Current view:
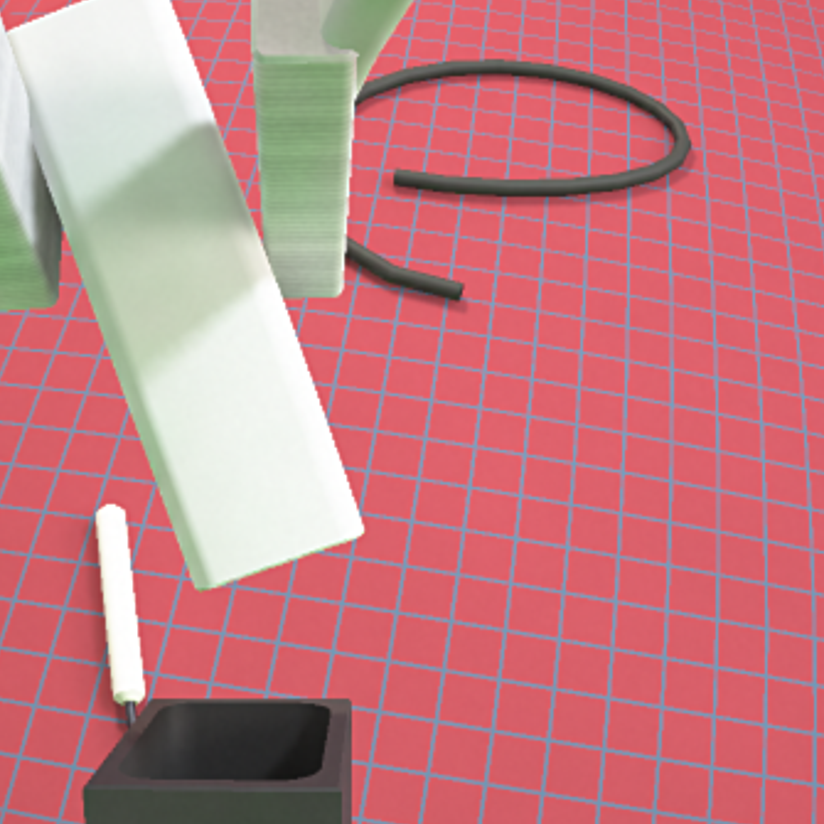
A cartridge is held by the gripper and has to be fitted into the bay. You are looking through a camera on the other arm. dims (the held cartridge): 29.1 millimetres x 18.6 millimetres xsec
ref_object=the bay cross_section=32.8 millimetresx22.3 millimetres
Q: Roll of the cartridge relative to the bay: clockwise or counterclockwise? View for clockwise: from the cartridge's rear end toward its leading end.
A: counterclockwise
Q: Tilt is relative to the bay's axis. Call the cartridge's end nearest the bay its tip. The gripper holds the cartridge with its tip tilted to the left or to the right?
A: The tip is tilted to the right.
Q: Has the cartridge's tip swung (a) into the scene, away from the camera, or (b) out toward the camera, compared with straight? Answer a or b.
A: b
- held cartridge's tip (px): (281, 549)
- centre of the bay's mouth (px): (232, 737)
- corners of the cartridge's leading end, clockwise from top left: (213, 561), (352, 513), (366, 535), (194, 595)
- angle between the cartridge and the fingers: 70°
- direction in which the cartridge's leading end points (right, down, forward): [0.34, 0.92, 0.20]
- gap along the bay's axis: 22.2 mm
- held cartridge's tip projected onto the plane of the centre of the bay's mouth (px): (284, 738)
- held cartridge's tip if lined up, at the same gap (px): (227, 549)
